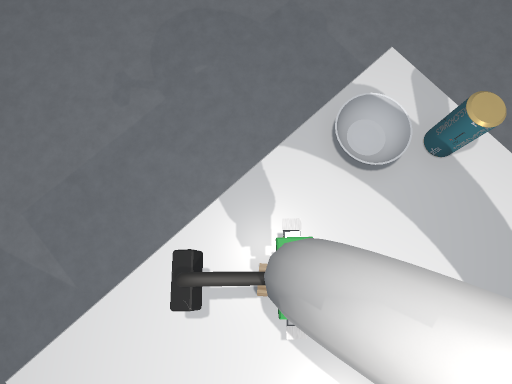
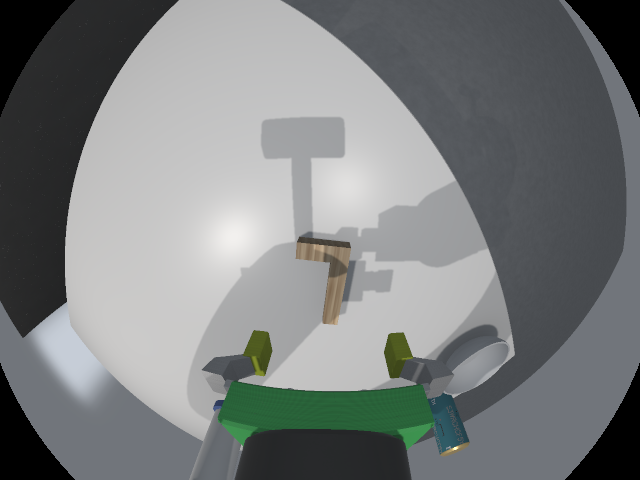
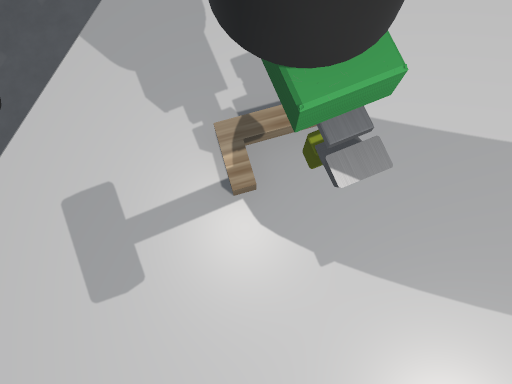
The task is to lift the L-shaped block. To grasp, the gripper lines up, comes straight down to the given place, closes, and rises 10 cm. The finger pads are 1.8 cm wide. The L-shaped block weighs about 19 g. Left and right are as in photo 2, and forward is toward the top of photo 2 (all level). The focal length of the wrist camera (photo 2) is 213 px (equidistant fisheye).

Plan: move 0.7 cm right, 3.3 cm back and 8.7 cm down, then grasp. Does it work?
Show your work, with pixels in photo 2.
Open fingertips: (299, 306) and (370, 307)
Their height above the table: 0.4 cm
Way in: clear.
The fingers overlap it by 1.2 cm from their tips.
Width at the pads: 1.6 cm
Once gripped, the pads press on it head-on.
Weight: about 19 g
Center of mass: (330, 276), 4.1 cm horizontally from the middle of where it's gripped
The pads can hold that.
Answer: Yes

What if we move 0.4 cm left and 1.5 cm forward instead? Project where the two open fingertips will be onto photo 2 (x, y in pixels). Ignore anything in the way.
(261, 325) and (383, 327)

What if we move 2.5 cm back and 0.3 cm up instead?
(274, 365) and (380, 367)
